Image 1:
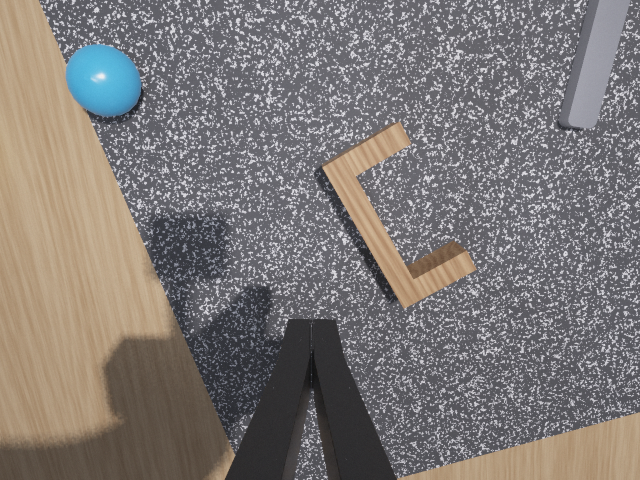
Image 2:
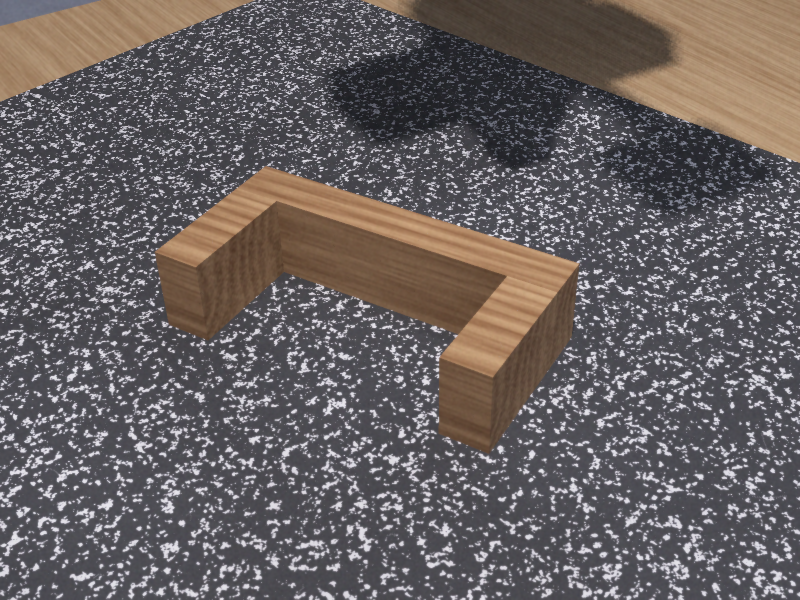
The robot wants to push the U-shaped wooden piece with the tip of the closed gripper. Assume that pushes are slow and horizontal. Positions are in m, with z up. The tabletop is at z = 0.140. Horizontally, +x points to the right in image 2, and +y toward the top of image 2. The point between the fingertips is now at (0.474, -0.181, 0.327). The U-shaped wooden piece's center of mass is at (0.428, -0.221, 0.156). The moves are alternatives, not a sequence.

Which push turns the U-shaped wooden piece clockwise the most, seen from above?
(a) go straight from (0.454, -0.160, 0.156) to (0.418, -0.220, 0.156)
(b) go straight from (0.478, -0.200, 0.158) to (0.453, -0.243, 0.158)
(b)

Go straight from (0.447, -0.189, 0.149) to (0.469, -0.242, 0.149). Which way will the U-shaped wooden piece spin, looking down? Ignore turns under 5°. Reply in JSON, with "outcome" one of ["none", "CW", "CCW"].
{"outcome": "CW"}

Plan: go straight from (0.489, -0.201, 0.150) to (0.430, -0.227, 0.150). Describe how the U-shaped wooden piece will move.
It slides, and turns clockwise by about 20° (seen from above).

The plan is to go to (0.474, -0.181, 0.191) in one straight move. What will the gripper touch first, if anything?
Nothing

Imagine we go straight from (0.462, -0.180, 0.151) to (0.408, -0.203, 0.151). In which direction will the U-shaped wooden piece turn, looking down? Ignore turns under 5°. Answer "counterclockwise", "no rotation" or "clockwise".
counterclockwise

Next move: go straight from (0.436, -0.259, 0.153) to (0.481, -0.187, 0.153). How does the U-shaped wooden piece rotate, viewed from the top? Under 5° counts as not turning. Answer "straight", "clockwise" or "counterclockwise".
counterclockwise

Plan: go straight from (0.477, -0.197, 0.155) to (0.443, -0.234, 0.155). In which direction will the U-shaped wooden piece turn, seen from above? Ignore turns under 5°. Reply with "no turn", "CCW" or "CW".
CW

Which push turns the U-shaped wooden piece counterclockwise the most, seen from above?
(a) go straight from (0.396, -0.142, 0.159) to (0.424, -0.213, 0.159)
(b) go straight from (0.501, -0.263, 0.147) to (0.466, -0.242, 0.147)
(a)

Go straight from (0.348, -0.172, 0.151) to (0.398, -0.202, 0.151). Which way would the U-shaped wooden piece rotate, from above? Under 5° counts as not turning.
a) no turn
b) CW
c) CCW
a

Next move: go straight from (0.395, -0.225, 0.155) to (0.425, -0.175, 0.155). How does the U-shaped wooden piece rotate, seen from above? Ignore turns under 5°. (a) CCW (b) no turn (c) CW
c
